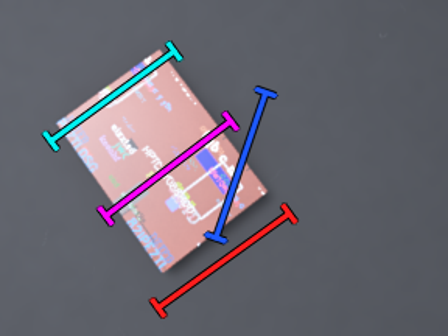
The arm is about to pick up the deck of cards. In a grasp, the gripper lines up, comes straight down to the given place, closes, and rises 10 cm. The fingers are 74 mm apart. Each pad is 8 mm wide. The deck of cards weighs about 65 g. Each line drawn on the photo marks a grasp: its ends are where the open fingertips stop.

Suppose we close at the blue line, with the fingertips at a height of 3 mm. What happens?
A finger hits the deck of cards on the way in.
